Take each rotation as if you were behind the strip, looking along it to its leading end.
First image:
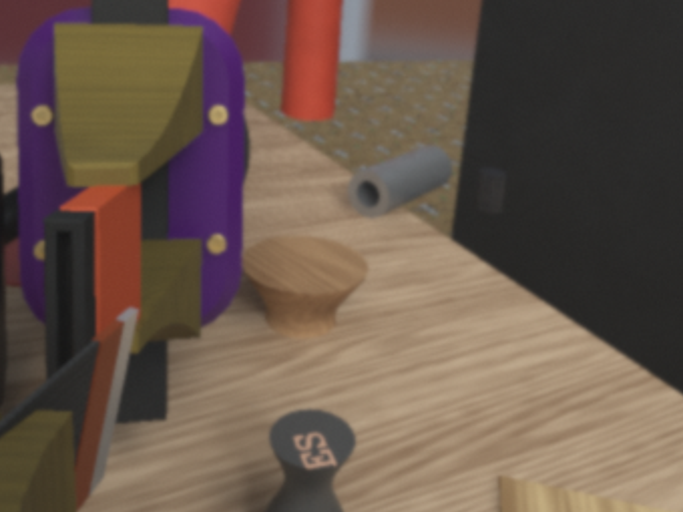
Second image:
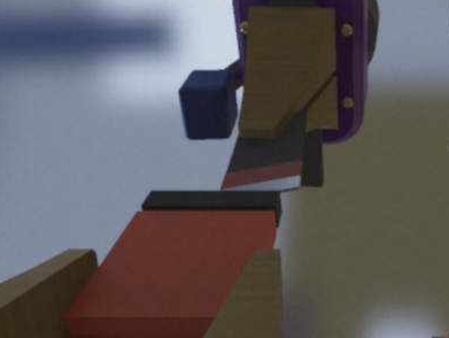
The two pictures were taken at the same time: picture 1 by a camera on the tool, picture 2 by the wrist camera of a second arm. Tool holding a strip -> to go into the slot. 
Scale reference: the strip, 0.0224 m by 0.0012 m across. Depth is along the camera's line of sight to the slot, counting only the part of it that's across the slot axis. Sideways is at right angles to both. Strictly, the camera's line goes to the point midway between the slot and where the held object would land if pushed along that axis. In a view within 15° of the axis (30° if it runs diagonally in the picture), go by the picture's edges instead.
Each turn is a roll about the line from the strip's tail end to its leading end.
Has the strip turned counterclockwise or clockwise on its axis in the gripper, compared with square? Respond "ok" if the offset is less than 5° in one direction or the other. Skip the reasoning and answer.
Clockwise
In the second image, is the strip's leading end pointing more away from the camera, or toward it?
Toward
